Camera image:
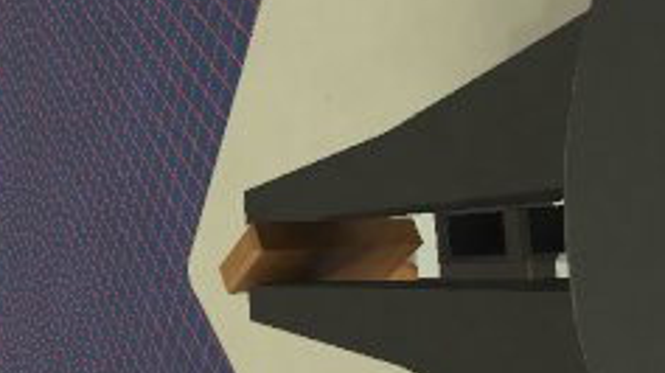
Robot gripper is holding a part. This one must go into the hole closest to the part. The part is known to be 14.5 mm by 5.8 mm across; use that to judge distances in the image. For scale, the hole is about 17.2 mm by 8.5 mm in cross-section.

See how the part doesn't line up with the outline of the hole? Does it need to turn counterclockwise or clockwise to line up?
clockwise

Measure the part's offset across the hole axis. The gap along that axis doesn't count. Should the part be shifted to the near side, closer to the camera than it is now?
Yes

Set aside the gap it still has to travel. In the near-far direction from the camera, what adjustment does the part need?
Move it nearer the camera.

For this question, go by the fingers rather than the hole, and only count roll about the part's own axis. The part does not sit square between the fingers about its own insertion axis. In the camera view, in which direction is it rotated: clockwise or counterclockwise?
Counterclockwise

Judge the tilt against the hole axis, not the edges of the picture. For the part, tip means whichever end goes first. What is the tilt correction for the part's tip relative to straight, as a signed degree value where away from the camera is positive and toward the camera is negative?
-2°

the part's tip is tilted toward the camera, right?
no

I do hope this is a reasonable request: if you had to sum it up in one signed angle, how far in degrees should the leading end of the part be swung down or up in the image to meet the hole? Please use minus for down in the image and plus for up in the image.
+3°

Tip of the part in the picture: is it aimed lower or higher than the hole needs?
lower

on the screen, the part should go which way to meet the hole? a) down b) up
b
